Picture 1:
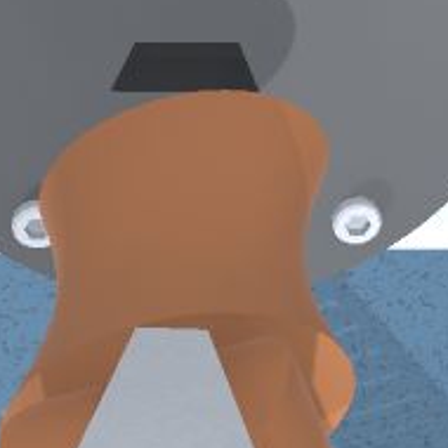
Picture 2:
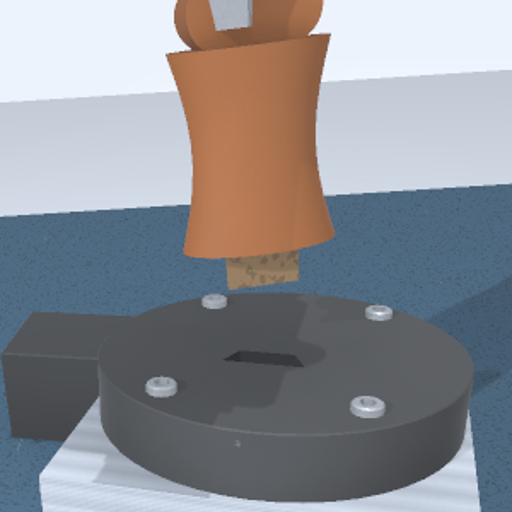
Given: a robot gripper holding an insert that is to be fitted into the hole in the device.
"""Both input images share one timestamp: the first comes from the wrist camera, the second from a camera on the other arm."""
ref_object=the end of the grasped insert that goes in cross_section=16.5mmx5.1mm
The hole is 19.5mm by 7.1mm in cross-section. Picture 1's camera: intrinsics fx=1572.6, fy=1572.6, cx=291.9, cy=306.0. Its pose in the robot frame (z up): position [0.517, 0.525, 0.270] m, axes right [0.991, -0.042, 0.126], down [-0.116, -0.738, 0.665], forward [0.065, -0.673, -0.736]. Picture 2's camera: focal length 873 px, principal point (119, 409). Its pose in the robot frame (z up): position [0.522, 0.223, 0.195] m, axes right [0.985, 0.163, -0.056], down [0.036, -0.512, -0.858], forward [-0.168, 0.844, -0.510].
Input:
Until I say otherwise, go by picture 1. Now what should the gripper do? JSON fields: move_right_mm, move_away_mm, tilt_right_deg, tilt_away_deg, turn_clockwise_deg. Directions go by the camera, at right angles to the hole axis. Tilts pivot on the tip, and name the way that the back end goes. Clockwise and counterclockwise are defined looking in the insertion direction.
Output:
{"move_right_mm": 1.7, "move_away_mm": 0.4, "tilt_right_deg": 5, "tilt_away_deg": 2, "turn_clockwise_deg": 23}

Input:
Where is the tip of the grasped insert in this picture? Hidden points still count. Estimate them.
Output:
(184, 141)

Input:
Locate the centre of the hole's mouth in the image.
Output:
(186, 67)

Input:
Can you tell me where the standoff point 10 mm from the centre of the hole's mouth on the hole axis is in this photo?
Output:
(192, 105)

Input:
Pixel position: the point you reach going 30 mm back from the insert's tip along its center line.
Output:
(179, 285)

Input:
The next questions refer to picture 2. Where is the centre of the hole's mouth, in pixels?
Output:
(265, 358)

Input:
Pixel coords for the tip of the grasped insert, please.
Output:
(261, 282)

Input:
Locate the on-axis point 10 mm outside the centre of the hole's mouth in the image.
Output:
(266, 318)

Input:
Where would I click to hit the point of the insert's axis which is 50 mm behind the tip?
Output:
(248, 49)

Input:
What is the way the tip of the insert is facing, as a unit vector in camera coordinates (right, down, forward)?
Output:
[0.12, 0.91, 0.40]

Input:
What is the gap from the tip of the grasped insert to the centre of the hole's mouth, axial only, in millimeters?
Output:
18.7 mm

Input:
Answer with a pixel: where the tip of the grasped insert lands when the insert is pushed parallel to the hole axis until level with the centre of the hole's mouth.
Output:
(257, 357)

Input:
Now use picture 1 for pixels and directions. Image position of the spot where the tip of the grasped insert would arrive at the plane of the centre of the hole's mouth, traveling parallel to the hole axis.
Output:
(172, 66)

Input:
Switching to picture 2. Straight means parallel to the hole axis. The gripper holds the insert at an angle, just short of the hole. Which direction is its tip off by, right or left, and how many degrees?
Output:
Right, 5 degrees

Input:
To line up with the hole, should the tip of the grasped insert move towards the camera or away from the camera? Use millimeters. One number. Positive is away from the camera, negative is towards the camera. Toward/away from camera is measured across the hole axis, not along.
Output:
-0.3
